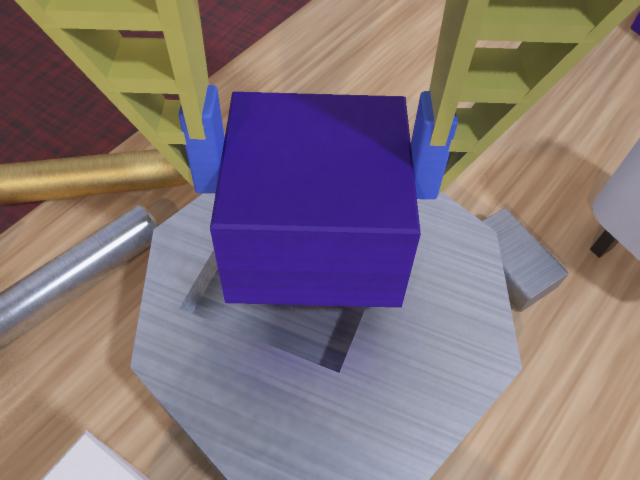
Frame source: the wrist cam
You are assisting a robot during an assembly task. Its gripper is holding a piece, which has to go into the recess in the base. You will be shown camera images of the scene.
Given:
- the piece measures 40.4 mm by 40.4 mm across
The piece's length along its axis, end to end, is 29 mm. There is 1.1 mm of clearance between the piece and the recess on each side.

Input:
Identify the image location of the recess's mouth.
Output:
(292,268)
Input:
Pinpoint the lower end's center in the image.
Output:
(315,237)
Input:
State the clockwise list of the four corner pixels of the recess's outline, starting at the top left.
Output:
(253,181), (396,231), (339,373), (178,308)
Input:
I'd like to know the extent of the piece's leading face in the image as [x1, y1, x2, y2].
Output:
[228, 177, 398, 306]
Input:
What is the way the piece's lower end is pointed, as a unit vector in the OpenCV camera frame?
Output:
[-0.02, 0.60, 0.80]
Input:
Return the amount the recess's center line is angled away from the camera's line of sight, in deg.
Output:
29
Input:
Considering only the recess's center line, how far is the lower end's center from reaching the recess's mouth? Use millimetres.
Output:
8 mm
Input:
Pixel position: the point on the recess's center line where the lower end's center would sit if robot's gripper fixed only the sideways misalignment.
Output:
(291,251)
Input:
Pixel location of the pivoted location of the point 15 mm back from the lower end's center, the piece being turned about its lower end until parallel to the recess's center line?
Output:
(316,202)
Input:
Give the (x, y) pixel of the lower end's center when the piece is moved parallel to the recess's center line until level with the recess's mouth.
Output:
(314,254)
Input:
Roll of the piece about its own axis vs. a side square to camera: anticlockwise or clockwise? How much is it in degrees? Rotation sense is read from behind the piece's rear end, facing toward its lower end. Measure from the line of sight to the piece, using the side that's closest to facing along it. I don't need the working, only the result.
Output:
0 degrees
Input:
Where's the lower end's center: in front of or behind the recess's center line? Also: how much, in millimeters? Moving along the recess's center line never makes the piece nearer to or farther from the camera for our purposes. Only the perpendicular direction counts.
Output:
4 mm behind
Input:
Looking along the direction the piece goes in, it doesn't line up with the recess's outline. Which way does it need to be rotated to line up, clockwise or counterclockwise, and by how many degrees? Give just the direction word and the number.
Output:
clockwise 21
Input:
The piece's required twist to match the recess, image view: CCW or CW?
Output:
CW
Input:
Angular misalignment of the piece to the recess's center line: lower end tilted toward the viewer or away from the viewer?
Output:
Toward
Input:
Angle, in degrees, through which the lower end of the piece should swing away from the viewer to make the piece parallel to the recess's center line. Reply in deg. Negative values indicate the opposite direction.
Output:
6
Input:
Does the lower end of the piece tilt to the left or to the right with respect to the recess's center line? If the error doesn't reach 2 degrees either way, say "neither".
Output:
neither
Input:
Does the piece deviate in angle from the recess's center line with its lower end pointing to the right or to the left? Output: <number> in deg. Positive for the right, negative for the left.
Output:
0
